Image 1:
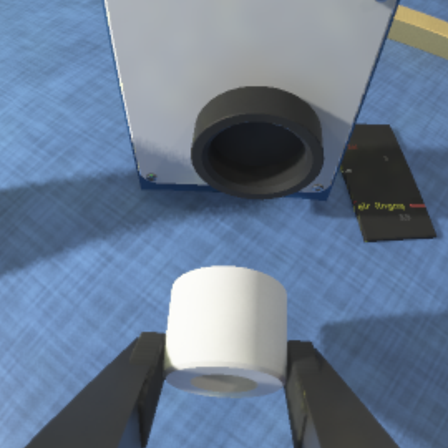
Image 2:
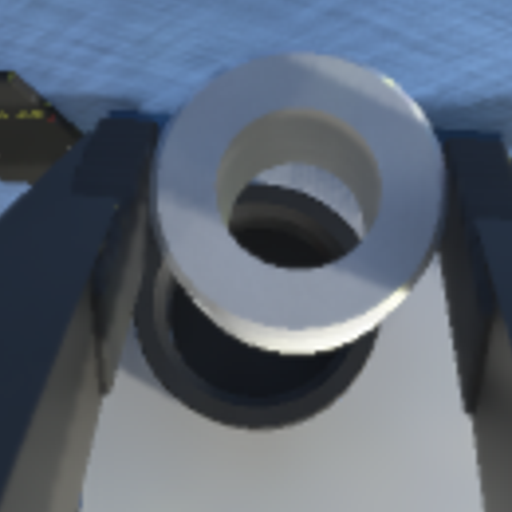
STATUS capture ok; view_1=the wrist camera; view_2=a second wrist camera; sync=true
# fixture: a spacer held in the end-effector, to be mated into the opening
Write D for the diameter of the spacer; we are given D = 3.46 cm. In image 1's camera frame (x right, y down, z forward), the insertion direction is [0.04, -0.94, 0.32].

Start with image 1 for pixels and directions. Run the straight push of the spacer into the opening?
No. Swing the spacer's tail end 3° further from the camera, pivoting on its leading end. Shift the spacer 7 mm to the right and 2 mm nearer to the camera. Then slide it straight in.
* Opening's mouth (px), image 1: [257, 161]
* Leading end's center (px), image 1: [229, 295]
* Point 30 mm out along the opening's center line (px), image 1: [254, 231]
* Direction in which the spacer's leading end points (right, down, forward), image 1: [0.04, -0.93, 0.38]
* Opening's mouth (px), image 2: [256, 303]
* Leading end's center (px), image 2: [296, 229]
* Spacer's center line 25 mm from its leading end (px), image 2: [298, 192]
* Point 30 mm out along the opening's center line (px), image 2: [251, 273]
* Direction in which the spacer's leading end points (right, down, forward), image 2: [-0.07, 0.28, 0.96]
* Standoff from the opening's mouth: 52 mm
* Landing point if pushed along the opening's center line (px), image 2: [292, 291]
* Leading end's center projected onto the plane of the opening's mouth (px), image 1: [237, 164]
